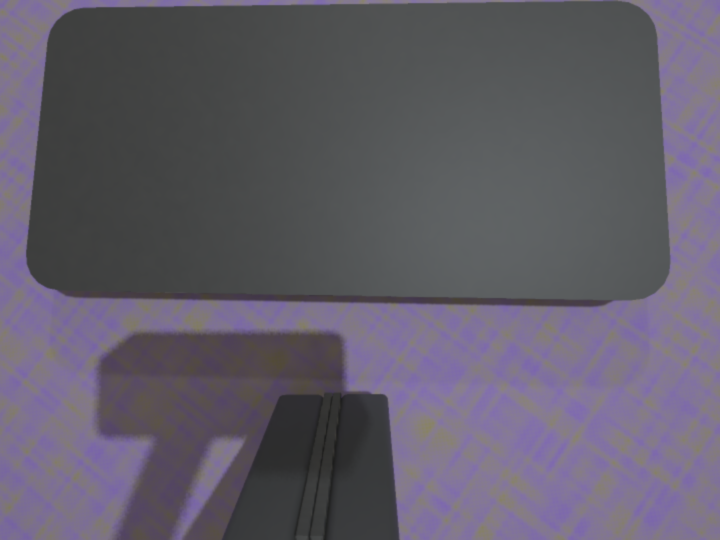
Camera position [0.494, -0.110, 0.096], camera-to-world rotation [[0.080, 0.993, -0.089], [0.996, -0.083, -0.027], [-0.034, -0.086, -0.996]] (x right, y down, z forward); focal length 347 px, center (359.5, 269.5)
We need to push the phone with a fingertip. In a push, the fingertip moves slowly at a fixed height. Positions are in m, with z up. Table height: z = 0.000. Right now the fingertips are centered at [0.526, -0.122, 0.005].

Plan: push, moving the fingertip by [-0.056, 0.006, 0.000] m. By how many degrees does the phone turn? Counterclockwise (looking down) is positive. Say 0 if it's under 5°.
0

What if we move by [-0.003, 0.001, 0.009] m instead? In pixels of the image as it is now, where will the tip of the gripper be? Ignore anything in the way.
[335, 433]
